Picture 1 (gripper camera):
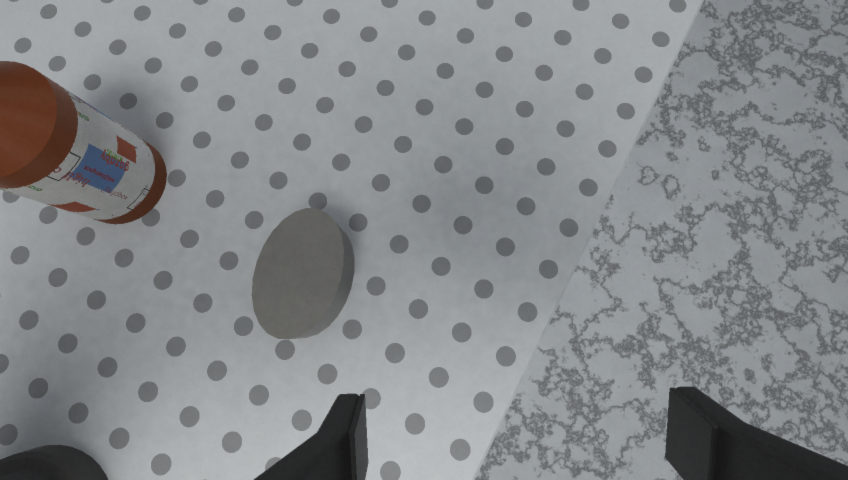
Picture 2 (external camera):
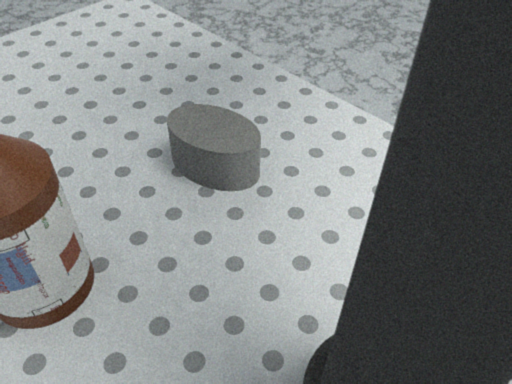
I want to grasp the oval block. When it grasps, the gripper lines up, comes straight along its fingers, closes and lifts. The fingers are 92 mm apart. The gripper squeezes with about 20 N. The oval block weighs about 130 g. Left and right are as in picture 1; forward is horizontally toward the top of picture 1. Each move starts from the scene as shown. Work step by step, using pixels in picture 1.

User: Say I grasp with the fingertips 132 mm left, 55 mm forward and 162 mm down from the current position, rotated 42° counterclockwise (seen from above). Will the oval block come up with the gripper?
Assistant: Open fingertips: (222, 337) and (325, 244)
Their height above the table: 9 mm
Way in: a finger hits the oval block at (343, 259).
Answer: No

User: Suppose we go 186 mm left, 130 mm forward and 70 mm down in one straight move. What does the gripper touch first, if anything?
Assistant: Path of the gripper's tip: (516, 425) to (118, 128)
Height above the table: 171 mm to 101 mm
After 223 mm, a finger hits the bottle at (23, 129).
Answer: The bottle

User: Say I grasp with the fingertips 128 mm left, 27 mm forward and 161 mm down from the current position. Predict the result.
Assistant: Open fingertips: (209, 332) and (346, 329)
Their height above the table: 10 mm
Way in: clear.
The fingers overlap it by 31 mm from their tips.
They meet a corner or a slope.
That's too steep for friction to hold.
Answer: It slips out as the fingers close.

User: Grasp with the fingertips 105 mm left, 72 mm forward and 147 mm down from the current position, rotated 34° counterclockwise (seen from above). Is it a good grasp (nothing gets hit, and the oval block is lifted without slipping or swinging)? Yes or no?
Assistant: Open fingertips: (250, 301) and (368, 220)
Their height above the table: 24 mm
Way in: clear.
The fingers overlap it by 23 mm from their tips.
Width at the pads: 70 mm
Once gripped, the pads press on it head-on.
Weight: about 130 g
Center of mass: (306, 275)
The pads can hold that.
Answer: Yes

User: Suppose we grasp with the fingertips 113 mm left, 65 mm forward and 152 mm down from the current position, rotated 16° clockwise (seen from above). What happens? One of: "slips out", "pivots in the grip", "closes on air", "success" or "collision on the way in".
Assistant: Open fingertips: (234, 254) and (366, 290)
Their height above the table: 19 mm
Way in: clear.
The fingers overlap it by 28 mm from their tips.
Width at the pads: 52 mm
Once gripped, the pads press on it head-on.
Weight: about 130 g
Center of mass: (306, 275)
The pads can hold that.
Answer: success

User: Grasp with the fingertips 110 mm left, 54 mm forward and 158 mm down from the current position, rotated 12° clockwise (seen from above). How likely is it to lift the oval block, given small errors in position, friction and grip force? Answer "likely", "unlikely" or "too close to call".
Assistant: Open fingertips: (239, 278) and (372, 303)
Their height above the table: 14 mm
Way in: clear.
The fingers overlap it by 34 mm from their tips.
Width at the pads: 52 mm
Once gripped, the pads press on it head-on.
Weight: about 130 g
Center of mass: (306, 275)
The pads can hold that.
Answer: likely

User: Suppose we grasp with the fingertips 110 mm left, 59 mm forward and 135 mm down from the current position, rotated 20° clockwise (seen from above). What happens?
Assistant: Open fingertips: (229, 257) and (365, 303)
Their height above the table: 36 mm
Way in: clear.
The fingers overlap it by 10 mm from their tips.
Width at the pads: 52 mm
Once gripped, the pads press on it head-on.
Weight: about 130 g
Center of mass: (306, 275)
The pads can hold that.
Answer: It's held firmly, and lifts cleanly.
